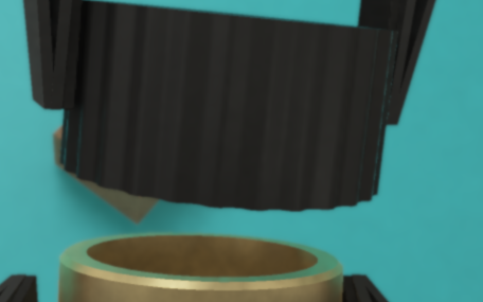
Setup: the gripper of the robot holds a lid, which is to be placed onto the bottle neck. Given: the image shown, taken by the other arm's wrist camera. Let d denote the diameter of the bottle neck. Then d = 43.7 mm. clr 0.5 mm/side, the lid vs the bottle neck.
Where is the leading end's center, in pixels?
(220, 171)
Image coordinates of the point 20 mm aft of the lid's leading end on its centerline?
(232, 45)
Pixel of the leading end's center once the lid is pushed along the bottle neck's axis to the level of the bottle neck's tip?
(216, 251)
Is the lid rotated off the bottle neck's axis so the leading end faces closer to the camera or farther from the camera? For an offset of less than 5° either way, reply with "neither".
Farther
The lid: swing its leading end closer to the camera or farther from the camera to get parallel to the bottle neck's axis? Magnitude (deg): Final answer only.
Closer, 6°
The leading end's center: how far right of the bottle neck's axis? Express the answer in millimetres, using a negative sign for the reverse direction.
2.1
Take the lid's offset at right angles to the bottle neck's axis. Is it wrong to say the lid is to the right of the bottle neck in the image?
No
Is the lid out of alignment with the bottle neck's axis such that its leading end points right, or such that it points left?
Left
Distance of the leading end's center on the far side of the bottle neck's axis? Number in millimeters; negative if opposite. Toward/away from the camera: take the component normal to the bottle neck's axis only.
2.6
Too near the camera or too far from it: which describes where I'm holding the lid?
Too far from it.
